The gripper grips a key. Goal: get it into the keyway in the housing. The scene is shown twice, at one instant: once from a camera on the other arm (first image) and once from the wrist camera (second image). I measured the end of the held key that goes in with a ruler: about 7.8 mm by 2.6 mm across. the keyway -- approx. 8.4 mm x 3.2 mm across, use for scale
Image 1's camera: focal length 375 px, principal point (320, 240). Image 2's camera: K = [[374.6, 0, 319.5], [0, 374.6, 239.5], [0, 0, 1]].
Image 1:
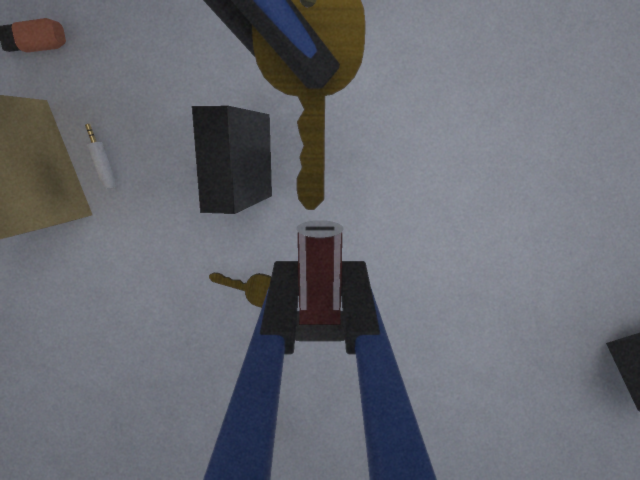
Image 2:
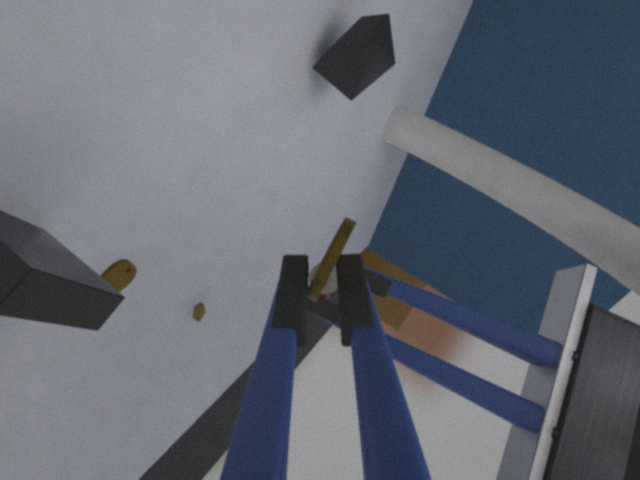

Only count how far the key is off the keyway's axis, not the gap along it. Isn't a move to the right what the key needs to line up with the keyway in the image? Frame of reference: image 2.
Yes
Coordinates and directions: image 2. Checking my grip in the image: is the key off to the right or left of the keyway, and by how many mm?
Left, 0.8 mm
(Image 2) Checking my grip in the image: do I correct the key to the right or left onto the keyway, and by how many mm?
Right, 0.8 mm
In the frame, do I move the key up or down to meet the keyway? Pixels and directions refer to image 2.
up
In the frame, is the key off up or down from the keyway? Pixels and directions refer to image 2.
down
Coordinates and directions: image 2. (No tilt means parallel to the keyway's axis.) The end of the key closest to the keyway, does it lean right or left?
It leans left.
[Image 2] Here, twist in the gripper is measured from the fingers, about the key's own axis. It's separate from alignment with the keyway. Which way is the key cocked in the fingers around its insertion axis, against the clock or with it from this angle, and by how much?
With the clock, 28°
